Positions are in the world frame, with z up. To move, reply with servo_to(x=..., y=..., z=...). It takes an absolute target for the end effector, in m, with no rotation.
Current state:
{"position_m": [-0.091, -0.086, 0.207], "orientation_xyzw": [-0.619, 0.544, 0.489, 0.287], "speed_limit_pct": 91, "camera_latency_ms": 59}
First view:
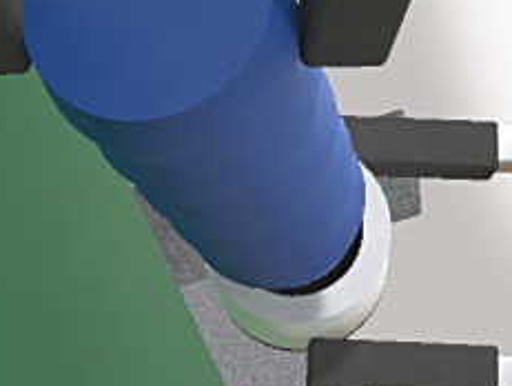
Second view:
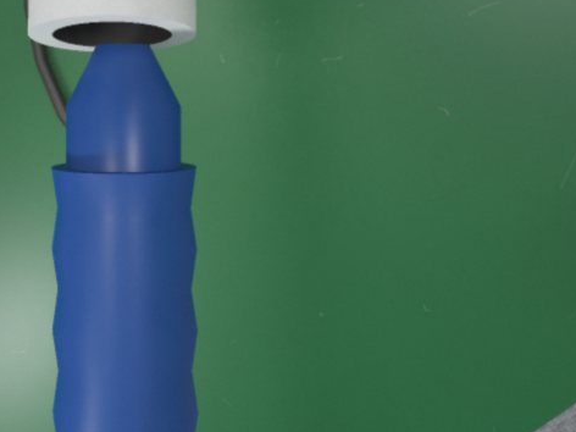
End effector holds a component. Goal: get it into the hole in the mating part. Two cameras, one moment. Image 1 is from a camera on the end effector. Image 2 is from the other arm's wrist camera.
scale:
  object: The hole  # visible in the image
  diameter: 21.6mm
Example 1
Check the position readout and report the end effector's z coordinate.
0.207 m
